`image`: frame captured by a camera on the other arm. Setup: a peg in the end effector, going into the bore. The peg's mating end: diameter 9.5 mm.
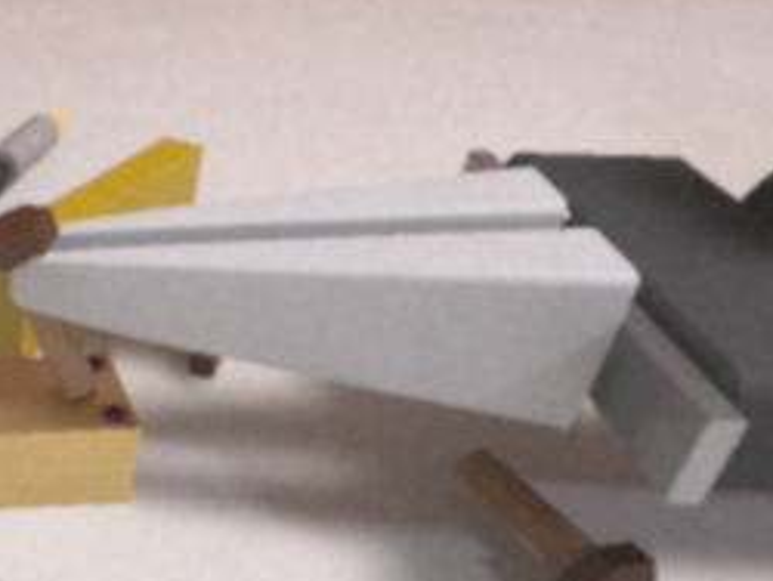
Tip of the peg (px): (78, 387)
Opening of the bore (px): (74, 390)
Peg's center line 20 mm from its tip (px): (50, 321)
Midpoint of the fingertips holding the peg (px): (12, 268)
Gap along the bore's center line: 3.0 mm
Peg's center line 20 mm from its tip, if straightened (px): (86, 317)
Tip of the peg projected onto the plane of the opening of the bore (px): (76, 397)
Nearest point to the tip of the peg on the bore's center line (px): (76, 380)
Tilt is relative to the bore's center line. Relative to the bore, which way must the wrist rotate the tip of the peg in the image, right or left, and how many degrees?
Left, 25 degrees
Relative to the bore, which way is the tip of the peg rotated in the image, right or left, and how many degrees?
Right, 25 degrees
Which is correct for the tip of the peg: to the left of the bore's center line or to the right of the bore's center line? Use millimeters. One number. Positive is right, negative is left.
0.7
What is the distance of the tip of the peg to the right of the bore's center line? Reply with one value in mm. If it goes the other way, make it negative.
0.7
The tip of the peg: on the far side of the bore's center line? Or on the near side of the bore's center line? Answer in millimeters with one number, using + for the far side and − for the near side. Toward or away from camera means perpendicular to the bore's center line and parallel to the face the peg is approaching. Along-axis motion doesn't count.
-3.1
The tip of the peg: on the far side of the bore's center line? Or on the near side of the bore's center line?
Near side
